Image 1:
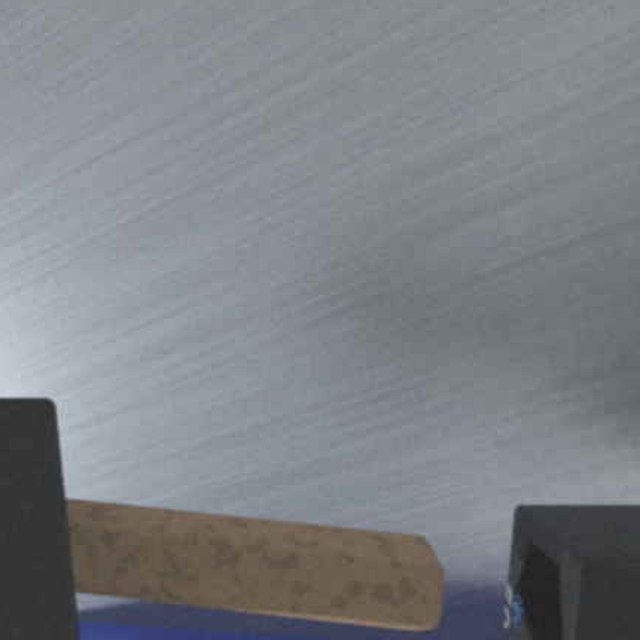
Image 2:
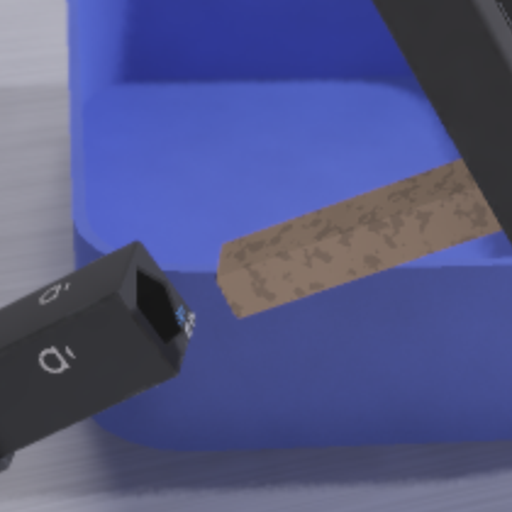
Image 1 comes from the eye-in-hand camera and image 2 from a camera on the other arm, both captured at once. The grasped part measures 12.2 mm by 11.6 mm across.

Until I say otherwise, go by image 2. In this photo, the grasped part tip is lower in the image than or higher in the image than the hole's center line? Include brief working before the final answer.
Leading end at (231, 284), hole at (158, 306)
Gap along the axis ≈ 12.6 mm
Pushed straight in, it lands at (165, 316)
Its miss has a component of 12.0 px down in the image
Scale that way ≈ 6.38 px/mm
Offset = 12.0 / 6.38 = 1.9 mm
=> lower

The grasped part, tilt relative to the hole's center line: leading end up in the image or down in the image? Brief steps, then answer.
Leading end at (231, 284)
30 mm back along its center line: (404, 224)
If it were straight, that would be at (398, 203)
The difference has a component of 21.4 px down in the image
At about 6.73 px/mm, that's 21.4 / 6.73 = 3.2 mm
Its tail end leans asin(3.2 / 30) = 6° that way, so its leading end points up in the image
=> up

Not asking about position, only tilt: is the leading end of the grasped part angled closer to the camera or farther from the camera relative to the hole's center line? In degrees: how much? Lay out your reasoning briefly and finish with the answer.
If it were straight, the grasped part would be seen about 67° from end-on
It's seen about 65° from end-on
Its tail end leans 67 - 65 = 2° closer to the camera, so its leading end points farther from the camera
=> farther, 2°

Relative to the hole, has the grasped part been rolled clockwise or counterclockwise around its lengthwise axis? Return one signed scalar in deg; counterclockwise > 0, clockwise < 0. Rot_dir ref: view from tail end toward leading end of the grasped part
-5

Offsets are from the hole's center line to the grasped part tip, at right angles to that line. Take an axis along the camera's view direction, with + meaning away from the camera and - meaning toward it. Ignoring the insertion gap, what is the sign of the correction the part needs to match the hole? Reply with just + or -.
-

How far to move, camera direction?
0.7 mm toward the camera.
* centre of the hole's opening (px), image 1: (537, 595)
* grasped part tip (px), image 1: (431, 587)
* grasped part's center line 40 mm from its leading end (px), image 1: (115, 553)
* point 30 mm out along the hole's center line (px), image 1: (297, 595)
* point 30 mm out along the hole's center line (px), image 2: (320, 227)
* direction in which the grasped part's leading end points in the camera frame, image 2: [-0.88, 0.26, 0.39]
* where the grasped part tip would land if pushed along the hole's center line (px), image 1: (530, 587)
